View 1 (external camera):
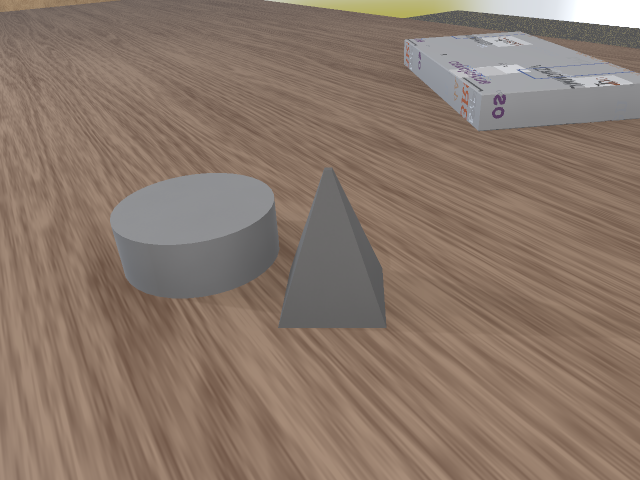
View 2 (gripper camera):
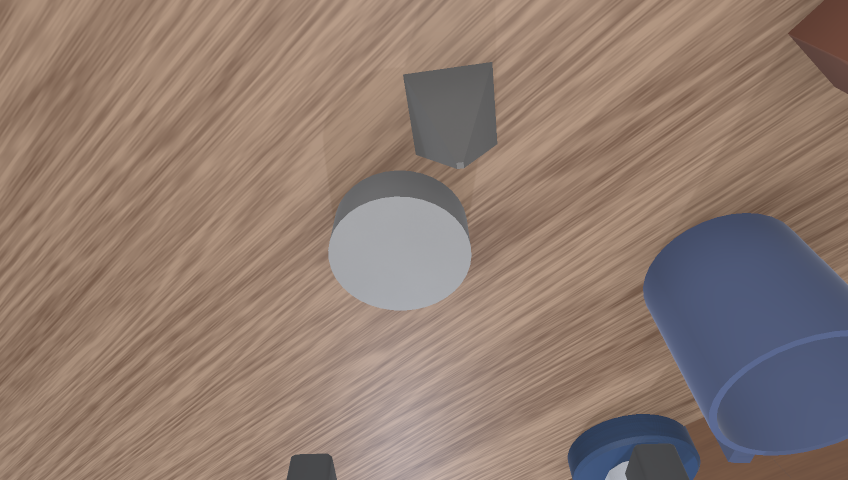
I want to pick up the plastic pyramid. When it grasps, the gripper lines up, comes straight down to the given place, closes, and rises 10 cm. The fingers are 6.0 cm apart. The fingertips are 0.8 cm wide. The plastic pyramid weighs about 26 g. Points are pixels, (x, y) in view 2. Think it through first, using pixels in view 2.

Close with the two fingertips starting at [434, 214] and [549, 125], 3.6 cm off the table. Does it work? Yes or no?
Way in: clear.
Between the pads: nothing. They close 0.5 cm to the side of it.
Answer: No
